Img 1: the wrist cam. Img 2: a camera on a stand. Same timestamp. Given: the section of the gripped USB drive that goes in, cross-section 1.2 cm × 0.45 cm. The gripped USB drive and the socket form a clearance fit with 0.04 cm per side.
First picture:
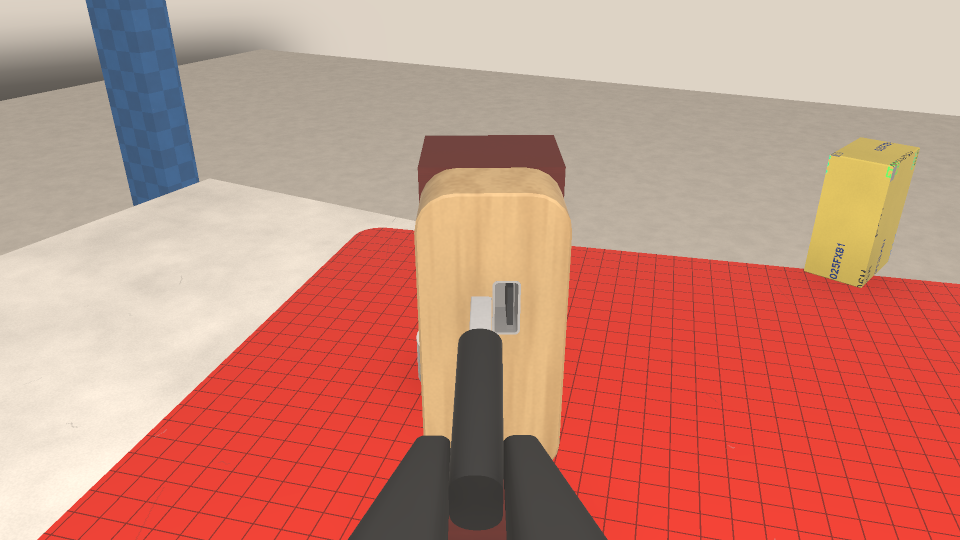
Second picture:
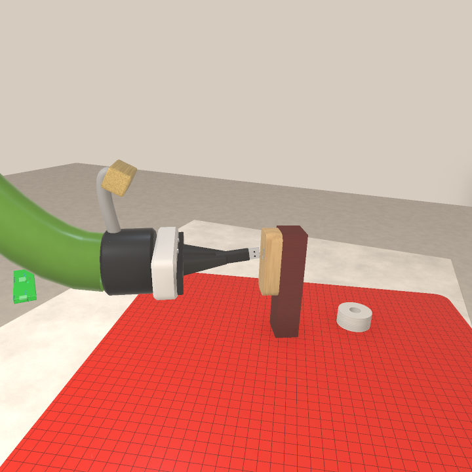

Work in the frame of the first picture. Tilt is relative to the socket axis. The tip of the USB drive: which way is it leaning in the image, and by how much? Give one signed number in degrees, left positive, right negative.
-2°
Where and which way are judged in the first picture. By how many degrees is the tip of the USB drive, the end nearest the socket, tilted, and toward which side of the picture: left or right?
2° to the right
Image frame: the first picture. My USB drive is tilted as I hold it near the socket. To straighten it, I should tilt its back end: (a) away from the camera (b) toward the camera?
b
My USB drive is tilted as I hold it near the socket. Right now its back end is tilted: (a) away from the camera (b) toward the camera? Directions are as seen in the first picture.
a
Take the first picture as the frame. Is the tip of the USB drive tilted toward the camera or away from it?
toward
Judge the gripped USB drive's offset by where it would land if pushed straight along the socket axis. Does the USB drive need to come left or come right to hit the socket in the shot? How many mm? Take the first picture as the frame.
Right, 5.7 mm
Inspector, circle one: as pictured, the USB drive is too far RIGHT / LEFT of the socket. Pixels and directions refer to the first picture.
Left
